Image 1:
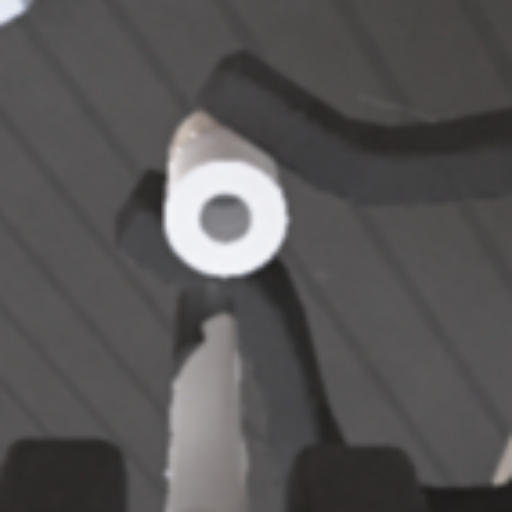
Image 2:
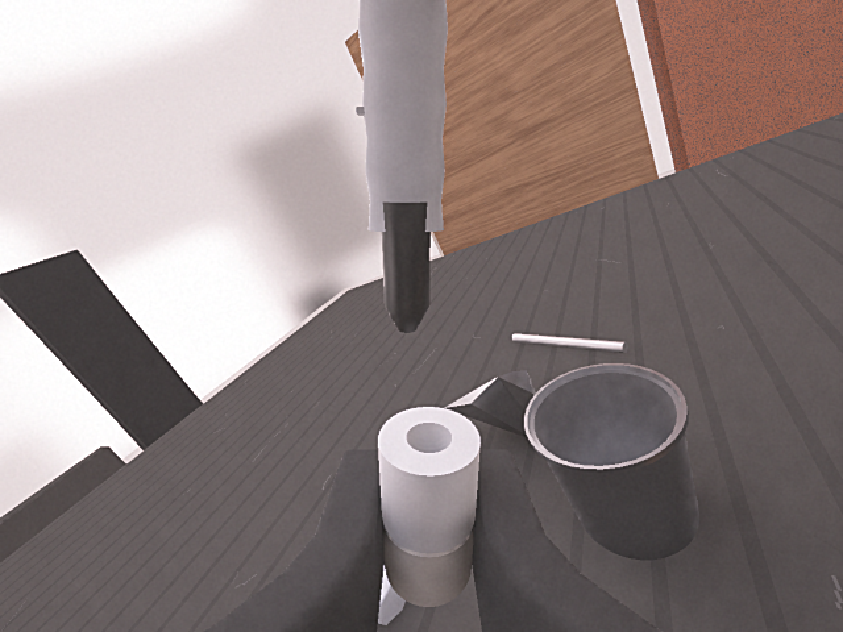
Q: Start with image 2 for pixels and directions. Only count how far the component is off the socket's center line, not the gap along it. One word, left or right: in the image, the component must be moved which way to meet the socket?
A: right
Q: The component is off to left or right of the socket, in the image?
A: Left
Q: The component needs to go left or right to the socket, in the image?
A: Right
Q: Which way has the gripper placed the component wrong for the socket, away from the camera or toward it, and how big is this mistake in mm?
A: Away from the camera, 1.2 mm.
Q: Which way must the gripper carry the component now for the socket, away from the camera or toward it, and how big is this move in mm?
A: Toward the camera, 1.2 mm.
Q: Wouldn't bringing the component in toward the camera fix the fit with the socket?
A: Yes
